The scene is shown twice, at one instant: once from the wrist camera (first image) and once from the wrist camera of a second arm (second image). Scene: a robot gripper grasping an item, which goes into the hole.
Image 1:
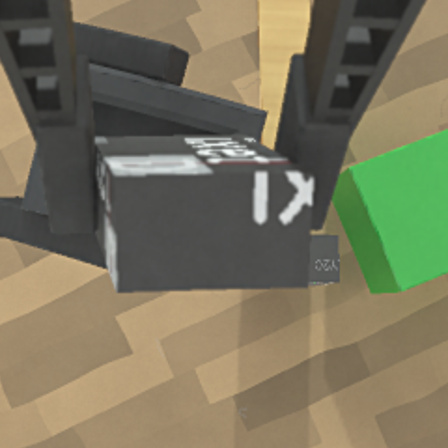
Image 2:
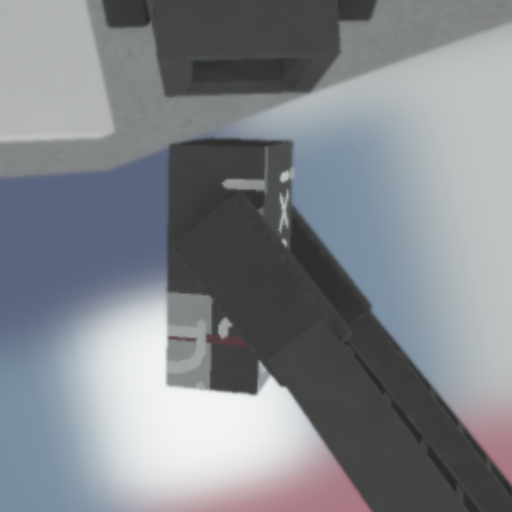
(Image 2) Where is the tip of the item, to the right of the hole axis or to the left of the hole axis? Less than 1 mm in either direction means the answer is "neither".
Left
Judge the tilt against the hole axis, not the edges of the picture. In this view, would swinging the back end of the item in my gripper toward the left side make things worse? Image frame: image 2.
Yes
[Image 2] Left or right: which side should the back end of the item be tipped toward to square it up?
Right
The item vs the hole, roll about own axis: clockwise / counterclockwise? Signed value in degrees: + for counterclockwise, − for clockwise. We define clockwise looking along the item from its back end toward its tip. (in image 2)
16
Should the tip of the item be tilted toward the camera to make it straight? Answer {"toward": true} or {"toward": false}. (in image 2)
{"toward": false}
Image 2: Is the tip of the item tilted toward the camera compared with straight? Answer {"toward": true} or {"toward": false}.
{"toward": true}
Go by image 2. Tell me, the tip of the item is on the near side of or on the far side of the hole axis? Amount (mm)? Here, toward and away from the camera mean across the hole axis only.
Far side, 5.4 mm
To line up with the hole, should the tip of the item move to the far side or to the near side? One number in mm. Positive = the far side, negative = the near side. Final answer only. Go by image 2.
-5.4
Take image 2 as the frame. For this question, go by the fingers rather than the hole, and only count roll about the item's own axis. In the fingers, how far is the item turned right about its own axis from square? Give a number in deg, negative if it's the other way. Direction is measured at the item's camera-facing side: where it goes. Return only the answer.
1
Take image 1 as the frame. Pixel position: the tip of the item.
(170, 181)
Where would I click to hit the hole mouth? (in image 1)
(142, 161)
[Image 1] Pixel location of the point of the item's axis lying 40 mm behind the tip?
(213, 231)
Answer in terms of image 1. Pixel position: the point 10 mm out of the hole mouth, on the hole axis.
(141, 164)
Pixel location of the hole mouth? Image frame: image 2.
(243, 76)
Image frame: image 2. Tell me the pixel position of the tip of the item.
(235, 141)
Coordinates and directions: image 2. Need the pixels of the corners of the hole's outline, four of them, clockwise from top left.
(191, 63), (302, 59), (285, 88), (192, 91)
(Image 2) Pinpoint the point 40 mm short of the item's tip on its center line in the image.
(229, 366)
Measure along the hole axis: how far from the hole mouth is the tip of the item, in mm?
10.3 mm
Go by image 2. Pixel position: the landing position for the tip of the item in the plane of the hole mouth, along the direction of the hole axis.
(232, 82)
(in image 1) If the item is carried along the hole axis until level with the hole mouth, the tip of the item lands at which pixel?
(169, 177)
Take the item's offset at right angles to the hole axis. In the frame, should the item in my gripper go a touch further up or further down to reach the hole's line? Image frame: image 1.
up
